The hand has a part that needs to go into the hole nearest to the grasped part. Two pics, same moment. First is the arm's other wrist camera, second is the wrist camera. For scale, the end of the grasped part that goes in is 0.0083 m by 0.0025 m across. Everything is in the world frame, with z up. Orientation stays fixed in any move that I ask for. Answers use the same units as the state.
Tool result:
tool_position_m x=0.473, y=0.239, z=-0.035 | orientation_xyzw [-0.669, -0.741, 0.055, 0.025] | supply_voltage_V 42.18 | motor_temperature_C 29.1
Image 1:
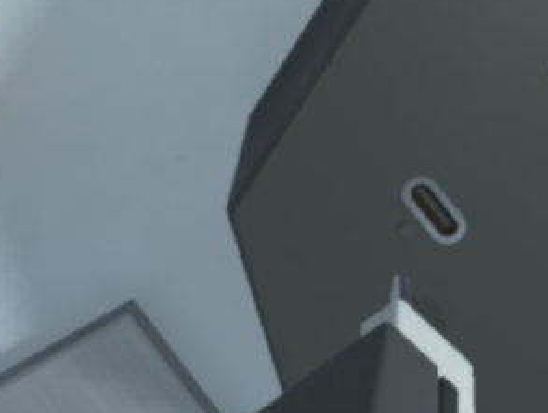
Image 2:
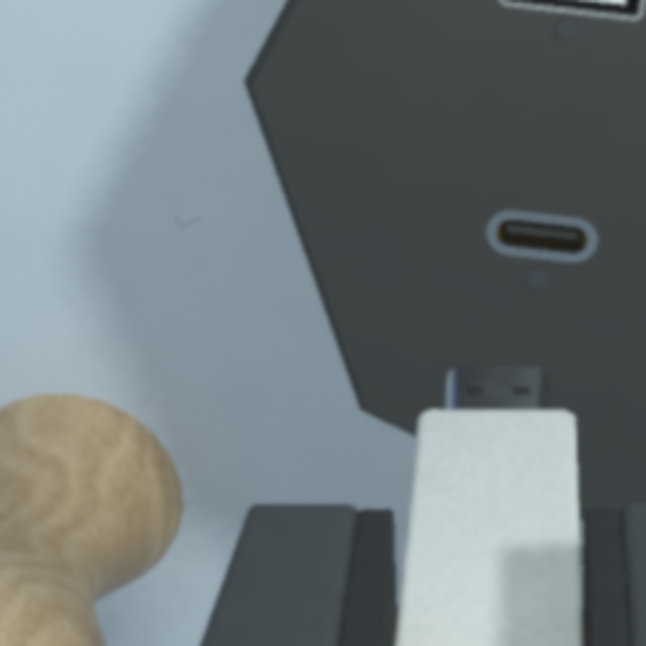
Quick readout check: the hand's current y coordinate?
0.239 m

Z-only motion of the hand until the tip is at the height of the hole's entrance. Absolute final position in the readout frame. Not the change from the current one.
x=0.473, y=0.239, z=-0.057
